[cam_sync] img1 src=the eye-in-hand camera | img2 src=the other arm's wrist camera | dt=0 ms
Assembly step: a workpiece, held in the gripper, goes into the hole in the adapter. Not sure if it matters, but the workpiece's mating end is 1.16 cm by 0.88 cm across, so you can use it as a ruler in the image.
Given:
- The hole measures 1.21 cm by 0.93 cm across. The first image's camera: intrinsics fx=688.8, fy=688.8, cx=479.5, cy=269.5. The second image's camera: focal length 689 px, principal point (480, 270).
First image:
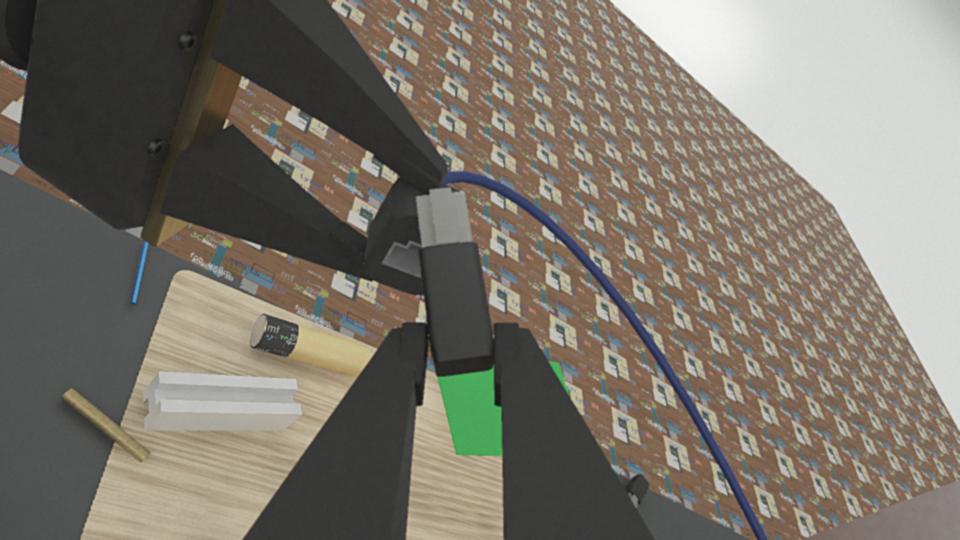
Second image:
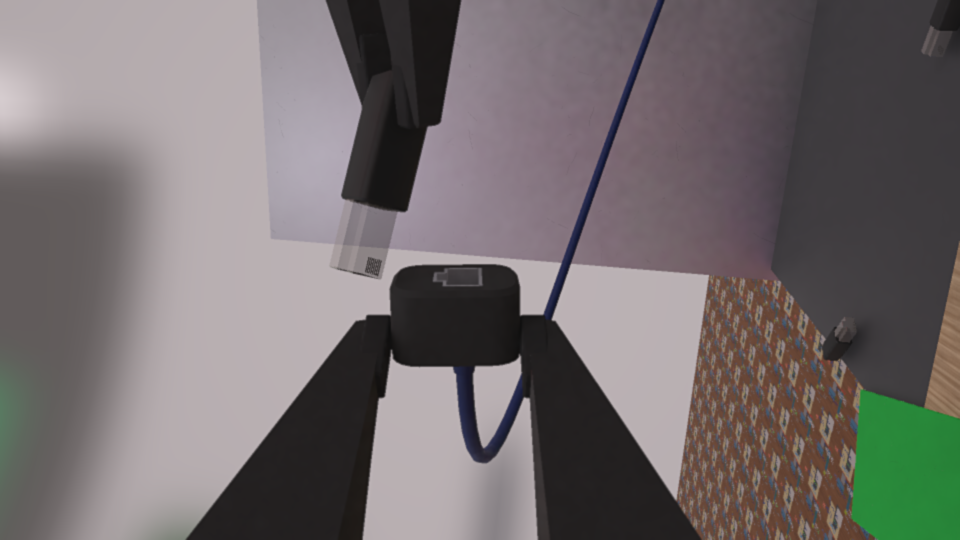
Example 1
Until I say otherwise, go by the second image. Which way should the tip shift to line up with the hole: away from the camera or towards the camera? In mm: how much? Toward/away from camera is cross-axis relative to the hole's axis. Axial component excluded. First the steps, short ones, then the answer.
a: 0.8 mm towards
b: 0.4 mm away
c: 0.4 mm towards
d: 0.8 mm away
The second image: tip at (356, 273), hole at (462, 276)
The first image: tip at (440, 200), hole at (411, 261)
Let g be the gap along the axis, d the offset away from the second image's camera, and s the offset to the right in the second image
s ≈ -22.9 mm
In the second image it looks 1.1 mm out along the axis: 0.96 g + 0.29 d + 0.02 s = 1.1
In the first image it looks 5.9 mm across the axis (right is positive): 0.96 d - 0.29 s = 5.9
Solving: g = 1.9 mm, d = -0.8 mm
Answer: d

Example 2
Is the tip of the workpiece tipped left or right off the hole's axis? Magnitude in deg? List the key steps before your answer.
Tip at (356, 273)
30 mm back along its center line: (389, 137)
If it were straight, that would be at (348, 131)
The difference has a component of 38.9 px right
At about 4.83 px/mm, that's 38.9 / 4.83 = 8.1 mm
Its tail end leans asin(8.1 / 30) = 16° that way, so its tip points left
Answer: Left, 16°

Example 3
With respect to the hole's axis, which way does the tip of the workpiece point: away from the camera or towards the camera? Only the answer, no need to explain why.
Towards

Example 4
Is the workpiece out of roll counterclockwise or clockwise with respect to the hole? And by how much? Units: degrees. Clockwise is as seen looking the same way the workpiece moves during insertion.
Counterclockwise, 29°

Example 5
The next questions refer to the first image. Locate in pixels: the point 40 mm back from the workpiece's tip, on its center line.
(463, 355)

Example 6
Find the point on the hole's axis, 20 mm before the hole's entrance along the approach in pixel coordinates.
(406, 316)

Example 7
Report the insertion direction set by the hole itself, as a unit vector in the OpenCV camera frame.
[-0.02, -0.68, 0.74]

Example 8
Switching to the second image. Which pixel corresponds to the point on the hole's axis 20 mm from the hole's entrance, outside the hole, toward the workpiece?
(461, 186)

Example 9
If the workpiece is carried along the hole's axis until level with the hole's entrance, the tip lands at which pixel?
(357, 281)

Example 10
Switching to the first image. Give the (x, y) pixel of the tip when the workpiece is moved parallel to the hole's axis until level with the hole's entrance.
(440, 196)

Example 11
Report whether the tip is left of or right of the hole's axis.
Right

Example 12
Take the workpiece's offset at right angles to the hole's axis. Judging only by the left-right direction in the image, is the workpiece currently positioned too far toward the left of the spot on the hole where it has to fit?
No
